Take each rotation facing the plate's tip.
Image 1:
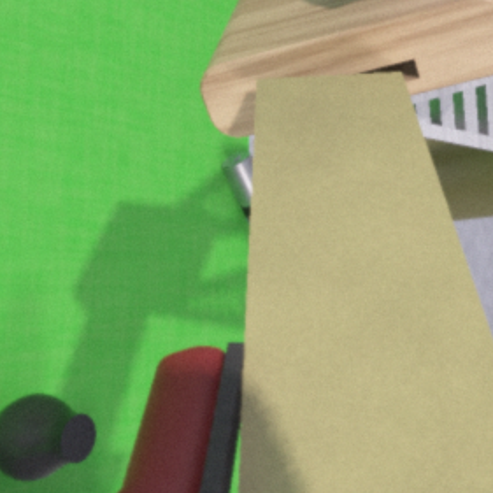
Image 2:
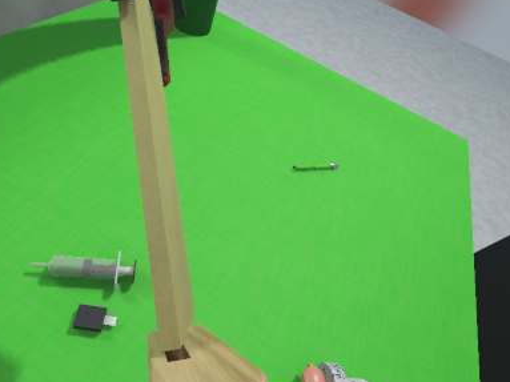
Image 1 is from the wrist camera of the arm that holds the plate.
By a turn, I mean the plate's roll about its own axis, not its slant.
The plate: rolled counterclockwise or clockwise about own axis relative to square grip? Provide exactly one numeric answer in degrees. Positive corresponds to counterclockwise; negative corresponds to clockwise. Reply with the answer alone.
-1
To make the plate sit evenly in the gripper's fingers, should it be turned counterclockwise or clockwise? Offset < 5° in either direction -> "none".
none
